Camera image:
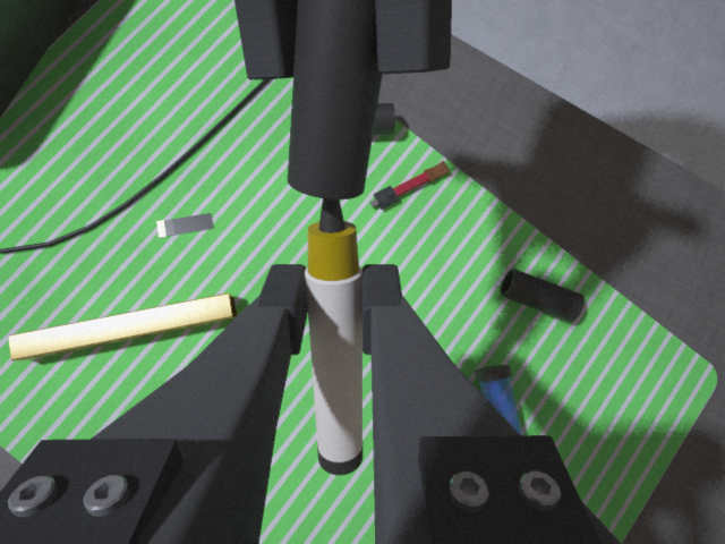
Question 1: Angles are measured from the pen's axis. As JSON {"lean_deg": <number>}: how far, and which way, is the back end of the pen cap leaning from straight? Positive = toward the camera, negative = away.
{"lean_deg": 3}
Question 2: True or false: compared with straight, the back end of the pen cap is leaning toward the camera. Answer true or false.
true
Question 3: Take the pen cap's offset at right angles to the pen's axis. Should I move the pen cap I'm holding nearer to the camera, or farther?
I should move it farther.
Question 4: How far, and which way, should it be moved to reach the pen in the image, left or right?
1 mm right
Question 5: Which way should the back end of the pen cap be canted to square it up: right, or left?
It should be canted left.
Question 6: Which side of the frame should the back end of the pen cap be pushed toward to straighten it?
Left
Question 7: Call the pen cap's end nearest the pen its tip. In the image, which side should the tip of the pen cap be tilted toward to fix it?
Right
